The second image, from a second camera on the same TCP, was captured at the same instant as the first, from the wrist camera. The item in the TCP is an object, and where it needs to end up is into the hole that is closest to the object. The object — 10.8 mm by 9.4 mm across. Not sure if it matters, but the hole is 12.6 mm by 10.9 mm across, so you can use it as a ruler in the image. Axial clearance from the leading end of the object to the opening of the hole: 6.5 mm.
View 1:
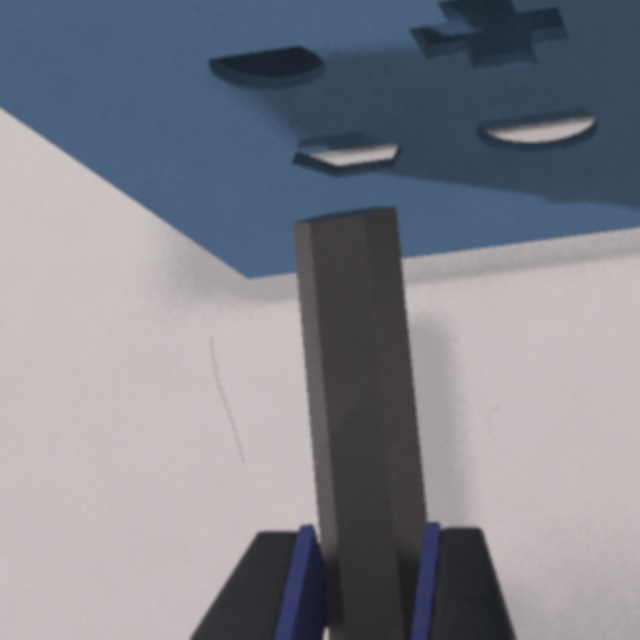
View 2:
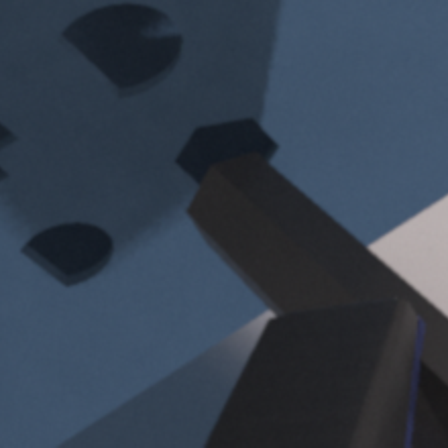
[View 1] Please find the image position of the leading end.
(344, 214)

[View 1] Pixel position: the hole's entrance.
(347, 155)

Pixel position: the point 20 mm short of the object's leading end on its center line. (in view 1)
(363, 412)

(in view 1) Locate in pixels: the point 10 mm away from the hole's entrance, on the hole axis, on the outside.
(341, 246)

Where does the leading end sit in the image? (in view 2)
(231, 196)

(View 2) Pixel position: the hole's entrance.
(226, 156)

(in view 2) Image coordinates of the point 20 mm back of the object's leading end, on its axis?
(320, 280)

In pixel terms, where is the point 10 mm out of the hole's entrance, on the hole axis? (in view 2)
(230, 222)

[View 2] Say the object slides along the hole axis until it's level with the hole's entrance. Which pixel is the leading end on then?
(228, 155)

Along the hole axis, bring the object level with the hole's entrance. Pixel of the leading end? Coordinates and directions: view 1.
(348, 156)

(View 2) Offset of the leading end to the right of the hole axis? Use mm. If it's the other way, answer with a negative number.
0.3

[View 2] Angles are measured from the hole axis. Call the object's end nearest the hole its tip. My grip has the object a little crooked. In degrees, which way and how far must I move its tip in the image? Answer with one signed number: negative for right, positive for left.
-23.5°

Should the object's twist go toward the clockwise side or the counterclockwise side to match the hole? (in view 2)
counterclockwise

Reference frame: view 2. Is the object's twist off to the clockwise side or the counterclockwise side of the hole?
clockwise

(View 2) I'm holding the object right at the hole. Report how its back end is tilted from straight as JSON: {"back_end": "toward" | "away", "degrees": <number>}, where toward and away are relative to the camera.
{"back_end": "toward", "degrees": 13.6}

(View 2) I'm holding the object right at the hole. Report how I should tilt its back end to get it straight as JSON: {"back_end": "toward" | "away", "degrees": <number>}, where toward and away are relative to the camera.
{"back_end": "away", "degrees": 13.6}

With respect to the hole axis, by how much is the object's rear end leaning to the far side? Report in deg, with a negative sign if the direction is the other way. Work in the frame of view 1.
25.4

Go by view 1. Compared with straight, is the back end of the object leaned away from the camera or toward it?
Away from the camera
